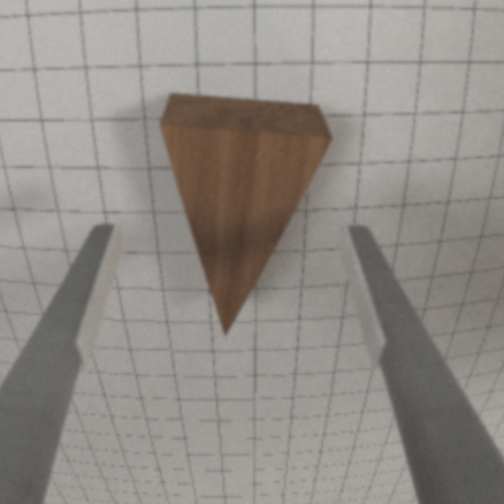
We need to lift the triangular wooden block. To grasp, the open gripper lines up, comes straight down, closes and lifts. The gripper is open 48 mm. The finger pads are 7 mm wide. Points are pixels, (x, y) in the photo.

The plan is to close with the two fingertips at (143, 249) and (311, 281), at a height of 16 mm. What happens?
It's held firmly, and lifts cleanly.
